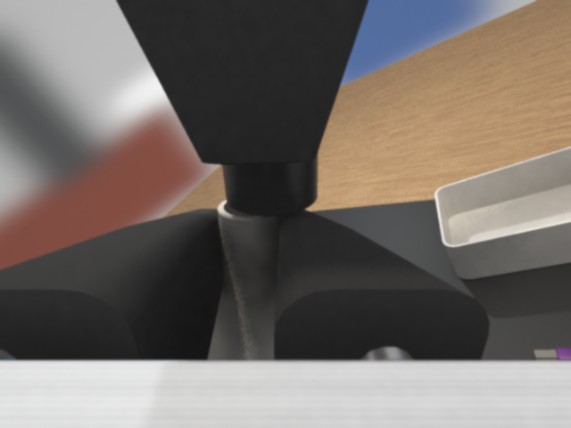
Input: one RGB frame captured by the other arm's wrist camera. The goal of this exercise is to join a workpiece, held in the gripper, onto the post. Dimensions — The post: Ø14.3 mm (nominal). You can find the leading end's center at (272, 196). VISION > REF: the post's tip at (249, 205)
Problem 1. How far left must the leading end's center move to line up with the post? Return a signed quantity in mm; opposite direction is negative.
5
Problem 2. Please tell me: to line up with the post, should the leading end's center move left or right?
Left
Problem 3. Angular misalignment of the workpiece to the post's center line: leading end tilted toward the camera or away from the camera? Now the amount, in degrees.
Away, 1°
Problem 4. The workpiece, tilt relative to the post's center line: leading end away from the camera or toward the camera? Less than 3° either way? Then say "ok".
ok
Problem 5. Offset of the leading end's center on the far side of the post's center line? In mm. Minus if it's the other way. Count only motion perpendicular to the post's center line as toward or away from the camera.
-3
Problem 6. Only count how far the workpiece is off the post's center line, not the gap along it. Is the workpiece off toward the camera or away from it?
toward
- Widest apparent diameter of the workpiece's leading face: 91 px
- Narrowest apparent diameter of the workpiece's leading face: 36 px
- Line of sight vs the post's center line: 66°
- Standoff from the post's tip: 3 mm
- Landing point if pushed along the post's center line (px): (272, 209)
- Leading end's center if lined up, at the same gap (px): (248, 193)
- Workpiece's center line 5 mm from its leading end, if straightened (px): (271, 174)
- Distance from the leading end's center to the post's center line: 6 mm
